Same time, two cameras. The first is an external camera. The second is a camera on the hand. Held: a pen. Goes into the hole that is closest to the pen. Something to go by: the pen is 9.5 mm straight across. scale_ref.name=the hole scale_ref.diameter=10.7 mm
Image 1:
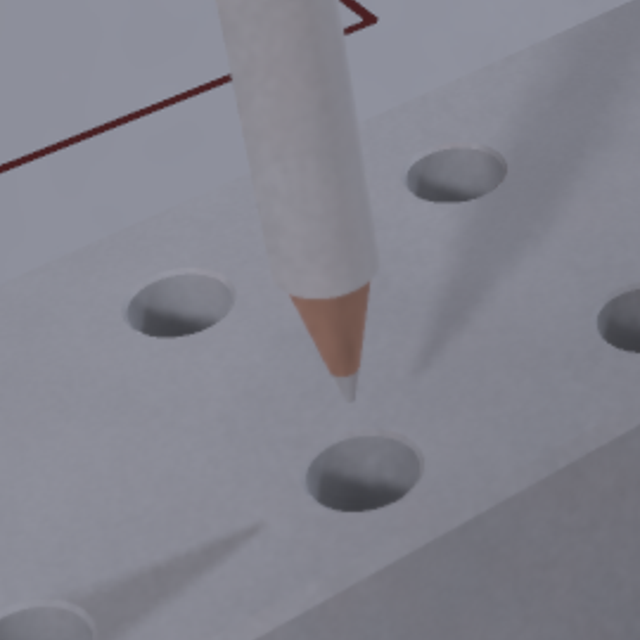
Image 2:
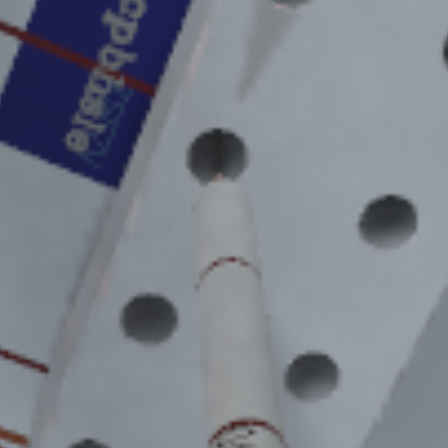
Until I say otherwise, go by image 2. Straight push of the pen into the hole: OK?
Yes. It's lined up and straight, so push it straight in.
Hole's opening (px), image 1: (362, 469)
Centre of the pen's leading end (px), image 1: (350, 399)
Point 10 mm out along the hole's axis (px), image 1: (347, 387)
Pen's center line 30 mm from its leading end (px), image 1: (300, 123)
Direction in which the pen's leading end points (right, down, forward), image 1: [0.03, 0.76, 0.65]
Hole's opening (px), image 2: (217, 159)
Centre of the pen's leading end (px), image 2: (219, 175)
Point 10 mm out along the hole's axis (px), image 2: (219, 178)
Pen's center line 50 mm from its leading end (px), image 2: (230, 292)
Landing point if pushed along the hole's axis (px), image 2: (217, 159)
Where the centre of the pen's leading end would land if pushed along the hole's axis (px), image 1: (362, 469)
